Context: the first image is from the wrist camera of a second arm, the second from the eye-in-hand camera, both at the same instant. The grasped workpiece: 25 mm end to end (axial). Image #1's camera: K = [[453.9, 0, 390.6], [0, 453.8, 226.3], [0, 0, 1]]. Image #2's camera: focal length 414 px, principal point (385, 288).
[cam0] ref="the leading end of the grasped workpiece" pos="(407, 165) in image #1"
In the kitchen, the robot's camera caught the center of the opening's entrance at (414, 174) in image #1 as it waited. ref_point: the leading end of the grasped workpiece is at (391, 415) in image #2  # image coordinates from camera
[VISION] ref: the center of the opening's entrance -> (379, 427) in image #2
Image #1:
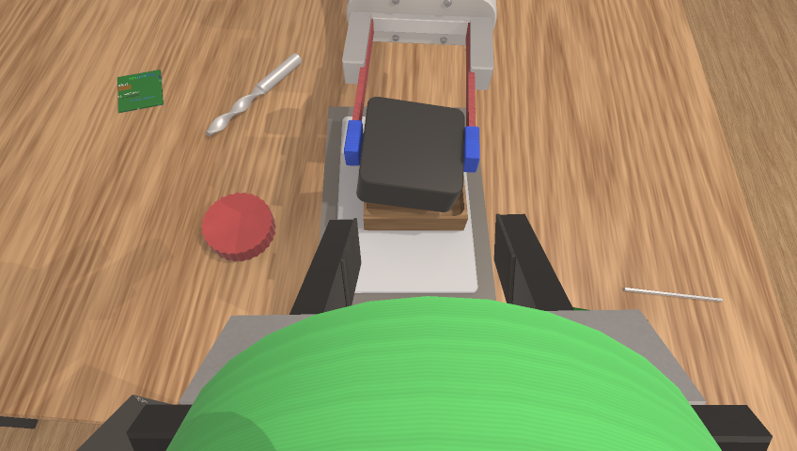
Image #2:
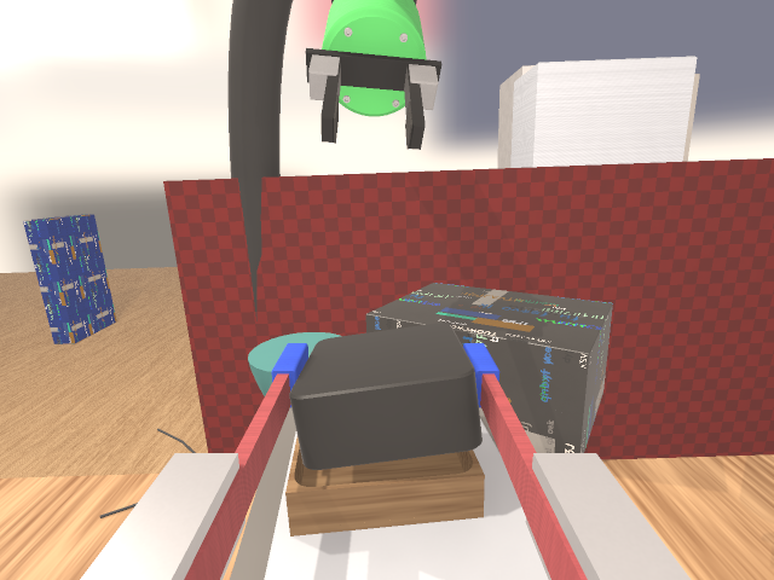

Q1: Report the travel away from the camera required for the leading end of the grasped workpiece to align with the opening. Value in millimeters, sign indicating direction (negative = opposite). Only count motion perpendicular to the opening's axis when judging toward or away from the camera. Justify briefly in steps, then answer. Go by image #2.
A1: Image #2: lower end at (391, 415), opening at (379, 427)
Image #1: lower end at (407, 165), opening at (414, 174)
Let g be the gap along the axis, d the offset away from image #2's camera, and s the offset to the right in image #2
s ≈ 4.7 mm
In image #2 it looks 3.7 mm out along the axis: 0.84 g + 0.54 d - 0.01 s = 3.7
In image #1 it looks 4.7 mm out along the axis: 0.55 g - 0.83 d - 0.06 s = 4.7
Solving: g = 5.8 mm, d = -2.1 mm
Final answer: 2.1
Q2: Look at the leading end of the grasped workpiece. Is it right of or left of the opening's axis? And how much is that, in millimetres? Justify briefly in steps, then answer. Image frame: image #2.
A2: Lower end at (391, 415), opening at (379, 427)
Gap along the axis ≈ 5.8 mm
Pushed straight in, it lands at (392, 429)
Its miss has a component of 12.5 px right
Scale that way ≈ 2.67 px/mm
Offset = 12.5 / 2.67 = 4.7 mm
Final answer: Right, 4.7 mm
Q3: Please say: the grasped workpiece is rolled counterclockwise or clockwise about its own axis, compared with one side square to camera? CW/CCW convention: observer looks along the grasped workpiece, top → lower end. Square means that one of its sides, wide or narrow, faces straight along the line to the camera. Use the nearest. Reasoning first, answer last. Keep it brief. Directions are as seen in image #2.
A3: Across its lower end, its midline runs from (317, 425) to (466, 406)
Square to the camera, that would run from (317, 428) to (465, 403)
So it's rolled about 4° clockwise
Final answer: Clockwise
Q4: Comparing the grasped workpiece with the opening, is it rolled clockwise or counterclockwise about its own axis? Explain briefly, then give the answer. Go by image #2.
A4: Across its lower end, its midline runs from (317, 425) to (466, 406)
Matched to the opening, that would run from (317, 428) to (465, 403)
So it's rolled about 5° clockwise
Final answer: Clockwise
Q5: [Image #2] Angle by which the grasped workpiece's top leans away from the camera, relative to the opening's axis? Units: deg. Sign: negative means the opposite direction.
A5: 4
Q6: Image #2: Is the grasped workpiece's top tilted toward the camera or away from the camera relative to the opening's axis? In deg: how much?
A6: Away, 4°
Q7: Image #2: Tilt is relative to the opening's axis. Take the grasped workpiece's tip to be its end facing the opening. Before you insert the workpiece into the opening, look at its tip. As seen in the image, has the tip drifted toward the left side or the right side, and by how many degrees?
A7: The right side, 6 degrees
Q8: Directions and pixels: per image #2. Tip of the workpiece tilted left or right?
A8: Right
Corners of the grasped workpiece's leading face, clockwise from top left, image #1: (366, 121), (453, 133), (450, 212), (356, 200)
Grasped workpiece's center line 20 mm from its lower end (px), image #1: (412, 147)
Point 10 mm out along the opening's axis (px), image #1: (415, 164)
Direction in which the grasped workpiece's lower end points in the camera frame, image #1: [-0.13, 0.38, 0.92]
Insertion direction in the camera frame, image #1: [-0.02, 0.45, 0.89]
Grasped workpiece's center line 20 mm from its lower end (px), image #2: (384, 365)
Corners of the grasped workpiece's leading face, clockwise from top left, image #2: (328, 393), (454, 376), (483, 449), (302, 472)
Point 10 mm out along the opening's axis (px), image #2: (378, 403)
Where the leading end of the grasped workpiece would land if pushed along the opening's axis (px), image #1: (406, 170)
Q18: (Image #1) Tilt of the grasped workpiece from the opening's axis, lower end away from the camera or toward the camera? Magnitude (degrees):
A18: Away, 3°
